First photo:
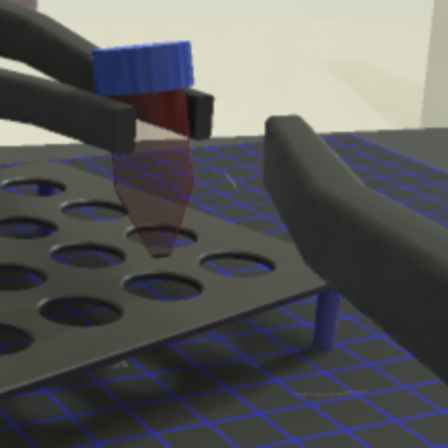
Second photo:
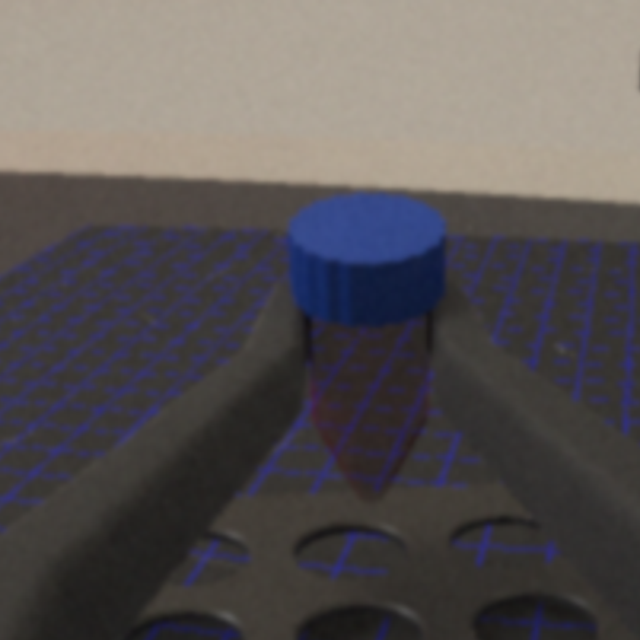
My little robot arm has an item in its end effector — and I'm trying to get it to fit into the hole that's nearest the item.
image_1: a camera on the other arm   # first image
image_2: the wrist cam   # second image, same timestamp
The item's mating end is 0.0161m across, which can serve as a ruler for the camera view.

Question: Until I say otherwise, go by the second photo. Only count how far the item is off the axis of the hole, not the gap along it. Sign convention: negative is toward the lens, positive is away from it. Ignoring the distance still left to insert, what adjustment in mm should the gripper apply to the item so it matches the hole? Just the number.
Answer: -2

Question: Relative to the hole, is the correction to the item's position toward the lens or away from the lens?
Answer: Toward the lens

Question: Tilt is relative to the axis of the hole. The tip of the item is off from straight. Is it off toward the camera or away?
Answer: away

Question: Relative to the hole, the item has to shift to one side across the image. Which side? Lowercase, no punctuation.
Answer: left

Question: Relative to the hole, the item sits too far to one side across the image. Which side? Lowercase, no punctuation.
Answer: right
